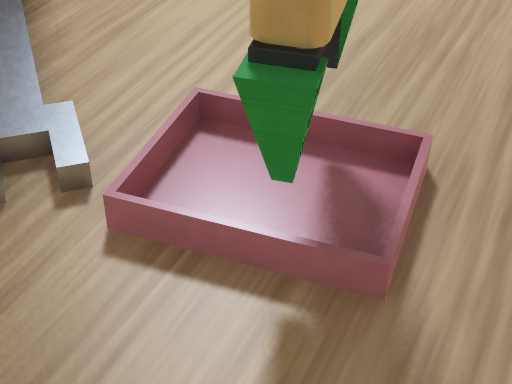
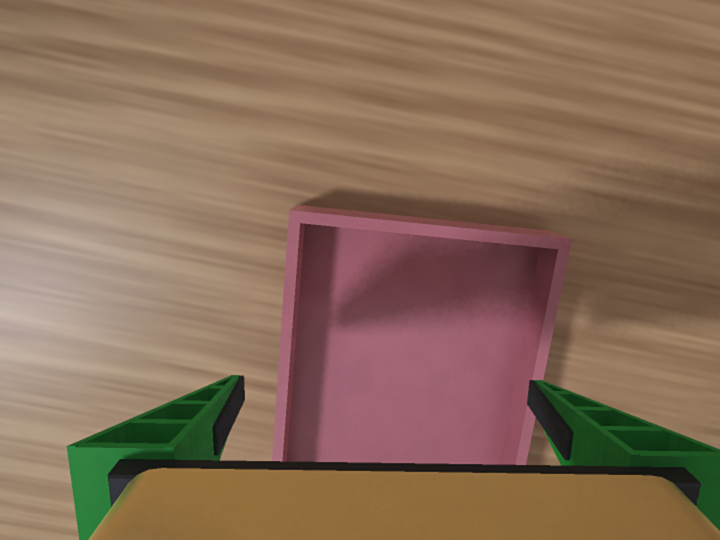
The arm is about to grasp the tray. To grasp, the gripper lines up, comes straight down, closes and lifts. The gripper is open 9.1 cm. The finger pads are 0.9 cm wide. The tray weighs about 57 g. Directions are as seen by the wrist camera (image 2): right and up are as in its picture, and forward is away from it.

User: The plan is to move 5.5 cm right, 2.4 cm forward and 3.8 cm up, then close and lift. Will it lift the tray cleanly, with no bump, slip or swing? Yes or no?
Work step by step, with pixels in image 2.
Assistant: Open fingertips: (408, 268) and (653, 272)
Their height above the table: 0.8 cm
Way in: clear.
The fingers overlap it by 1.1 cm from their tips.
Width at the pads: 0.3 cm
Once gripped, the pads press on it head-on.
Weight: about 57 g
Center of mass: (405, 374), 6.7 cm horizontally from the middle of where it's gripped
The pads can hold that.
Answer: Yes
